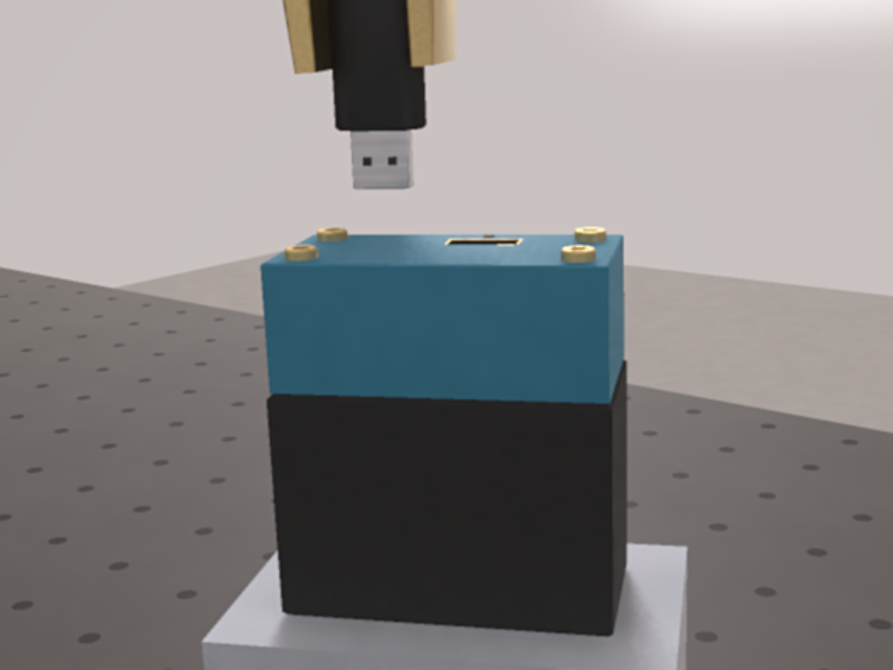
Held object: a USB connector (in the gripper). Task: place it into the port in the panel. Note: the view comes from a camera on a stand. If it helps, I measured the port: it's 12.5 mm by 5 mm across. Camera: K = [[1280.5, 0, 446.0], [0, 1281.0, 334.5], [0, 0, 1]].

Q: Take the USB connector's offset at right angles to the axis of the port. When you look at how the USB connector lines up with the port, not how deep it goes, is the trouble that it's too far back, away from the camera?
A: Yes

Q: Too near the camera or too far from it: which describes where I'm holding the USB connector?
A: Too far from it.

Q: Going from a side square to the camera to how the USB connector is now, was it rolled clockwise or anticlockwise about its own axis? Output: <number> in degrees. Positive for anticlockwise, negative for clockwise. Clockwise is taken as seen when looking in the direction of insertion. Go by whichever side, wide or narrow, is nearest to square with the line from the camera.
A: -14.6

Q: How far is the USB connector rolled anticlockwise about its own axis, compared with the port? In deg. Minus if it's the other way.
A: 0.8

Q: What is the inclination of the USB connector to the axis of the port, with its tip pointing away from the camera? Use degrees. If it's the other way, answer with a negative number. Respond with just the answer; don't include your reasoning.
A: -0.1
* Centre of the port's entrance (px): (483, 241)
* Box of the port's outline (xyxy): [446, 239, 520, 244]
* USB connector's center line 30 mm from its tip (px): (376, 38)
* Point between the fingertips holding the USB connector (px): (377, 66)
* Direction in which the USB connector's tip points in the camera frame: [0.04, 0.97, 0.24]
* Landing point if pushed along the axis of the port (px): (385, 213)
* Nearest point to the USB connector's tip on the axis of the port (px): (482, 212)
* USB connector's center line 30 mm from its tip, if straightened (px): (376, 38)
